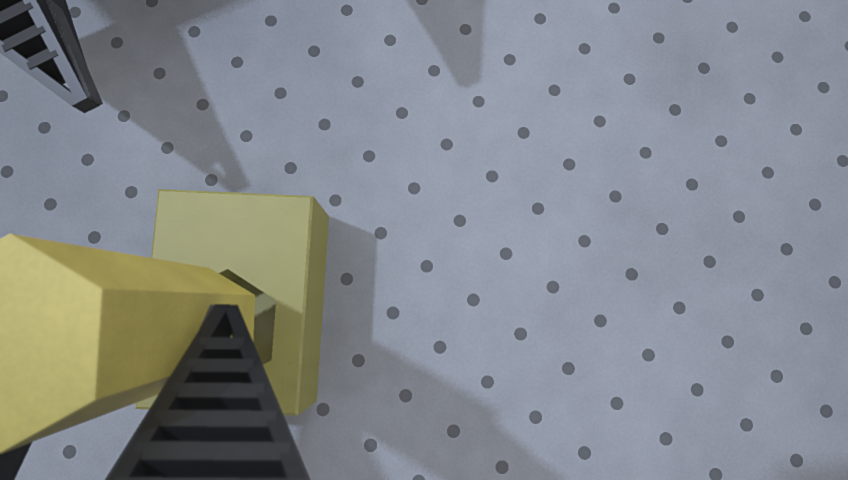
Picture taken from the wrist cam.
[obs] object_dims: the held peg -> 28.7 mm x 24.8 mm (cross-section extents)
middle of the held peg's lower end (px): (206,322)
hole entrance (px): (222,327)
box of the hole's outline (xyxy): [168, 272, 275, 385]
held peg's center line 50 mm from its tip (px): (115,331)
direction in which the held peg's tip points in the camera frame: [-0.03, 0.10, 0.99]
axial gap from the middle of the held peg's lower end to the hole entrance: 10.3 mm
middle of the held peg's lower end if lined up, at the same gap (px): (210,328)
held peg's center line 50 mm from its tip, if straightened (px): (112,320)
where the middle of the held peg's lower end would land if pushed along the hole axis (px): (219,322)

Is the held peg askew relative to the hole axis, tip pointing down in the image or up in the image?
up

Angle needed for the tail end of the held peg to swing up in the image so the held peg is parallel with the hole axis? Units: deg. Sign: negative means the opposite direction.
+2

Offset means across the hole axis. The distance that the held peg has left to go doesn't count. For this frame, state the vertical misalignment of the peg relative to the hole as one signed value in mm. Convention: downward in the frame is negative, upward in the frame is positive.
+1.6 mm

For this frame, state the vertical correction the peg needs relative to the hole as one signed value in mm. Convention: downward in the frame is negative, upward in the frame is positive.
-1.6 mm

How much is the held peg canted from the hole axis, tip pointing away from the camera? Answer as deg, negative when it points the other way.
+1

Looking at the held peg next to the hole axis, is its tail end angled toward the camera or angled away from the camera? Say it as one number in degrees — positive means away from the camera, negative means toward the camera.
-1

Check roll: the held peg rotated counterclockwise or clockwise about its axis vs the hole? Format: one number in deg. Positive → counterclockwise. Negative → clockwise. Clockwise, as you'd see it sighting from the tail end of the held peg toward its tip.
+2
